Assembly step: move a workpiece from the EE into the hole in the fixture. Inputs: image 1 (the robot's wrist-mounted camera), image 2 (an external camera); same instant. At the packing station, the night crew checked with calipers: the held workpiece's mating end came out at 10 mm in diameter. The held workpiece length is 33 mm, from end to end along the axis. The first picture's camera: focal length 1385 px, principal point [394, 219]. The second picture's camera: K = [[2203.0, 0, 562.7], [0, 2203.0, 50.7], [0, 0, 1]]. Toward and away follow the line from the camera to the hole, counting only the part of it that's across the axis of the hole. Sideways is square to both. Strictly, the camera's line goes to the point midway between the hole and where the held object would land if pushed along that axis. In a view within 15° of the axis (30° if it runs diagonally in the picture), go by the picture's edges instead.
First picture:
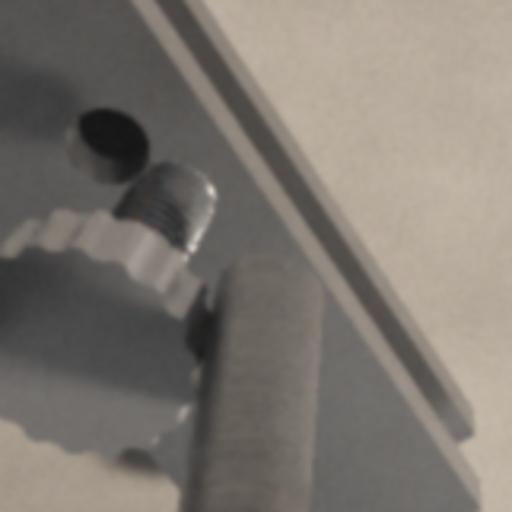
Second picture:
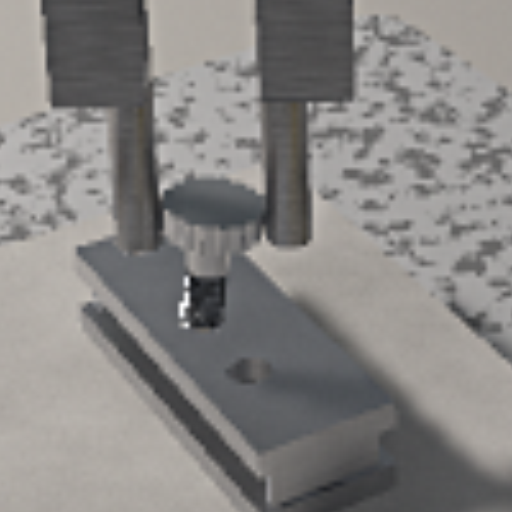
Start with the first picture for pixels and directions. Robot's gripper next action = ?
Swing the workpiece's tail end 8° right and 5° to the near side, pivoting on its leading end. Move the workpiece 9.4 mm left and 4.7 mm to the far side. Then guide it straight in.
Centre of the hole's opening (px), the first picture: [107, 147]
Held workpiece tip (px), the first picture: [175, 196]
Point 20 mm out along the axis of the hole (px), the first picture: [75, 221]
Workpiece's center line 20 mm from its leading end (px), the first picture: [118, 287]
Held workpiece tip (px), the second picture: [201, 321]
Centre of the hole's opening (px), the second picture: [250, 370]
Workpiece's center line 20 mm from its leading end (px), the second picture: [209, 249]
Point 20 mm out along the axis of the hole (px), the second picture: [245, 300]
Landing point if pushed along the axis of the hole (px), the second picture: [205, 373]
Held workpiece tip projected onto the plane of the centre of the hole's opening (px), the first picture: [192, 142]
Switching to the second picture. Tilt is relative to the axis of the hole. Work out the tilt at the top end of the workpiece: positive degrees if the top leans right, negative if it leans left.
+9°
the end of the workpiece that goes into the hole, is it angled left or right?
left
